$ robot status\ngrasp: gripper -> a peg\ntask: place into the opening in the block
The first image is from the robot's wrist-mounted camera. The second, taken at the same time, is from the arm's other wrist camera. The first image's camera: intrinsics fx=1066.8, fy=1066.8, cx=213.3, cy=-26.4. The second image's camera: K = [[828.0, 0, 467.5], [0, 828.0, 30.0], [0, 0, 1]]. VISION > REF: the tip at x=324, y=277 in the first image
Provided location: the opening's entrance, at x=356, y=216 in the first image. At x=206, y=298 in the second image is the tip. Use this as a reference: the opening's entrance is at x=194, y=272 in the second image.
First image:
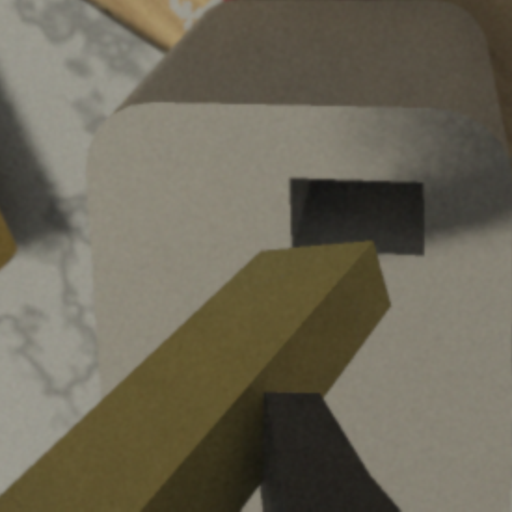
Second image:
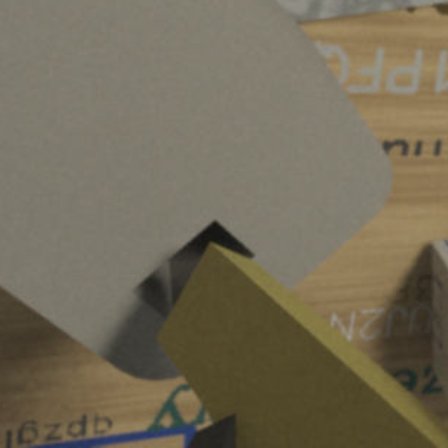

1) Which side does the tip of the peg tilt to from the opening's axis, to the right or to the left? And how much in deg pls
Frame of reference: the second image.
14° left
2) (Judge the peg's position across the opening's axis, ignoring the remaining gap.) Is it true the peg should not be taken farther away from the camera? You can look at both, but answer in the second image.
No
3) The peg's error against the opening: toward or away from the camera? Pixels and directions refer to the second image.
Toward
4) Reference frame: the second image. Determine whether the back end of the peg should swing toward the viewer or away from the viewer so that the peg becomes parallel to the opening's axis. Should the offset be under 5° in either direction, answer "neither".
Away
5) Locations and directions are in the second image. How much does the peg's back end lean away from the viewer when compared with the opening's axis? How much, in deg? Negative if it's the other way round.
-11
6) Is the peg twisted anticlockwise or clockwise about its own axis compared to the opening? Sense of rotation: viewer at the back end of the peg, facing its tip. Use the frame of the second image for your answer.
Anticlockwise
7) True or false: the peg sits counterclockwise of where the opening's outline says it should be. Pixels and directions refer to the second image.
True.
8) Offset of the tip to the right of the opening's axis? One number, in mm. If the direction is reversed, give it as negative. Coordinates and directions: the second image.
0.8
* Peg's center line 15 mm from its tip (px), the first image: x=233, y=378
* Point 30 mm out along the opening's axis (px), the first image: x=321, y=434
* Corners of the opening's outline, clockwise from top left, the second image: x=130, y=291, x=215, y=219, x=255, y=255, x=174, y=325
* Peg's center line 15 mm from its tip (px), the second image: x=264, y=361
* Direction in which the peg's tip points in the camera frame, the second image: [-0.57, -0.08, 0.82]
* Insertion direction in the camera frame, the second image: [-0.37, -0.29, 0.88]
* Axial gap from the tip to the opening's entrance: 8.3 mm
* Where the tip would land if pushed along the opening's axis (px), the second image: x=199, y=252
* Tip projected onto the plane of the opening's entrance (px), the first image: x=333, y=231
